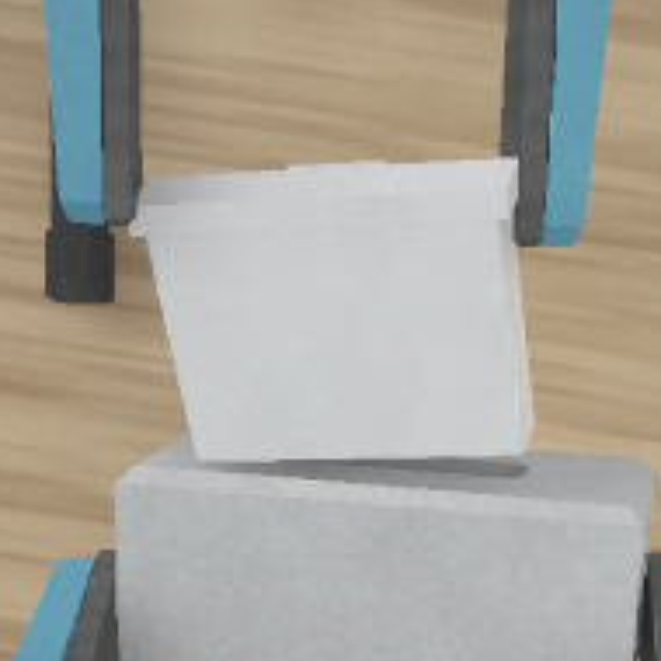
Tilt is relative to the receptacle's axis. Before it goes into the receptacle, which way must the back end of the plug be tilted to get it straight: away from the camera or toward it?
The back end must be tilted 15° away from the camera.
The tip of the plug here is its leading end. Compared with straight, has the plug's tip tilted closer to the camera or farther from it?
Farther from the camera.
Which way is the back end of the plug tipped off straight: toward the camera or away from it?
The back end is tipped toward the camera.
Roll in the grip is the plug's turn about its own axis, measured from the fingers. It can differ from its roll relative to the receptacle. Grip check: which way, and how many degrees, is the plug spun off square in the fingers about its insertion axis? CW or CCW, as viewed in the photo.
CW 16°
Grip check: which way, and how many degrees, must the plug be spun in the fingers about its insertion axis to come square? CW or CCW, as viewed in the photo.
CCW 16°
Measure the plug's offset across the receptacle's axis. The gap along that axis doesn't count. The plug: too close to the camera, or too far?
Too close
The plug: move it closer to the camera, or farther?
Farther
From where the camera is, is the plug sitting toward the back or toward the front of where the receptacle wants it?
front
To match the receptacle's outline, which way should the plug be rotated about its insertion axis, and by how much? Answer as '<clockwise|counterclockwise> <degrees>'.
counterclockwise 2
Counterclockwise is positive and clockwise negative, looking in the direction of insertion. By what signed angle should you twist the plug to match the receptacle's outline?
+2°
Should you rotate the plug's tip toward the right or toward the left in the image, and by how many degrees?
Toward the left, 10°
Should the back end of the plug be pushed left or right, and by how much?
Right, 10°
